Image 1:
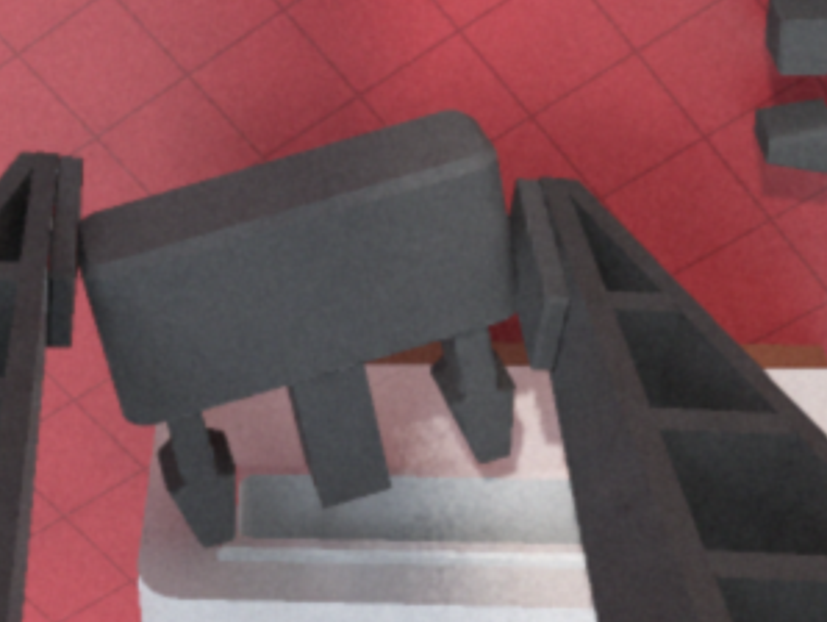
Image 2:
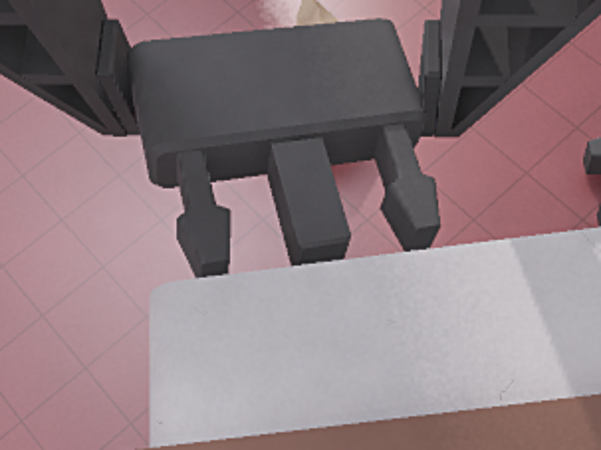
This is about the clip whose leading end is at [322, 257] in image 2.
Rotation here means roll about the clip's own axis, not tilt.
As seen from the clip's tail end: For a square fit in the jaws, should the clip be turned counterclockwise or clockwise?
clockwise

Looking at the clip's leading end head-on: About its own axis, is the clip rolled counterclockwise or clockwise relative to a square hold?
clockwise

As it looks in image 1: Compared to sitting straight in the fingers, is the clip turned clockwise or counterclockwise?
counterclockwise

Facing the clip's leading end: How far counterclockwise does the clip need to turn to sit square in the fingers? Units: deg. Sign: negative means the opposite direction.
10
